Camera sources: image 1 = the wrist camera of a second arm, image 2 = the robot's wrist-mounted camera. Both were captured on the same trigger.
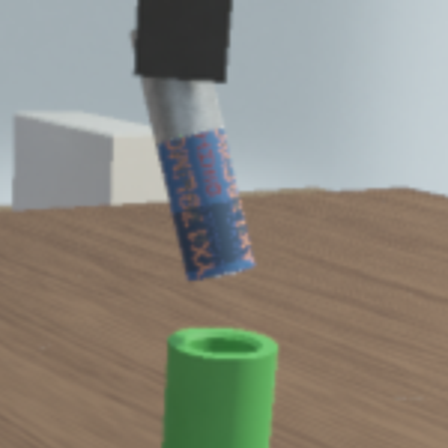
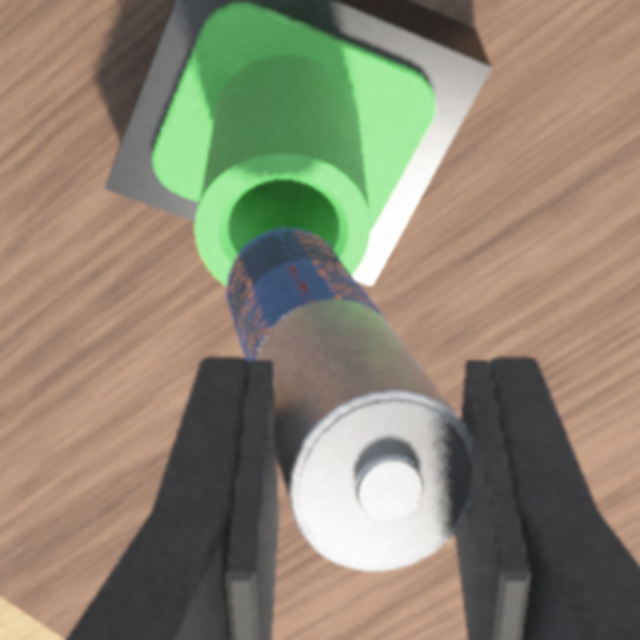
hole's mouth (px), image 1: (222, 342)
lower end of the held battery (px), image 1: (221, 274)
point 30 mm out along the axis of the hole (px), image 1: (230, 231)
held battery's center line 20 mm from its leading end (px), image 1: (204, 199)
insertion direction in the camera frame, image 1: [-0.07, 0.94, 0.34]
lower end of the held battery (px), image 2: (285, 285)
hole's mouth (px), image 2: (283, 232)
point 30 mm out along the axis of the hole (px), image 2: (280, 340)
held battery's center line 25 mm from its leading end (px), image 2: (313, 340)
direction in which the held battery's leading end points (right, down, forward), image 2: [-0.19, -0.22, 0.96]
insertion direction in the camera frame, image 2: [-0.03, -0.51, 0.86]
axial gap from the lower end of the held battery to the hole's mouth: 18.4 mm
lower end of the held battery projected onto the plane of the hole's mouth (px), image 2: (287, 223)
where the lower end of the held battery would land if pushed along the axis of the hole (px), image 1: (216, 341)
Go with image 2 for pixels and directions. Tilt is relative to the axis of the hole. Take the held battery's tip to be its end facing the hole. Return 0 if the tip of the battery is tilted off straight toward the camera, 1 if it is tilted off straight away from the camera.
1
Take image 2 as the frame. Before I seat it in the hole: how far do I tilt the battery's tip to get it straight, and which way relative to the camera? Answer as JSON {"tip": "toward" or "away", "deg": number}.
{"tip": "toward", "deg": 17.7}
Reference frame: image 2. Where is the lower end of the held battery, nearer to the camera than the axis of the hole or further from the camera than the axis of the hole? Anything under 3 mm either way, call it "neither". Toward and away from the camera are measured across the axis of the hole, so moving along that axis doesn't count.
neither
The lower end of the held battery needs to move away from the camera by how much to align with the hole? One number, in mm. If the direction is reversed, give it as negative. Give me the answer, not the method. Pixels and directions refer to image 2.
+1.7
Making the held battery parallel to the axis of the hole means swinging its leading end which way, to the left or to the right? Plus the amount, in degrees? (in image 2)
8.8° right
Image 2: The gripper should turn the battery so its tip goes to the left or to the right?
So the tip goes to the right.
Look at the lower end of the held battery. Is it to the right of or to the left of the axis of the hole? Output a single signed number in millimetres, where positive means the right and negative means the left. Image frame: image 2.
+0.5
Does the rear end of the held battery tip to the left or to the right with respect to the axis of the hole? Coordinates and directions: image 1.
left
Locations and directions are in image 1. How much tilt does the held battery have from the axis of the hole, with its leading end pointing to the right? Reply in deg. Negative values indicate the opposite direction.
+17.2
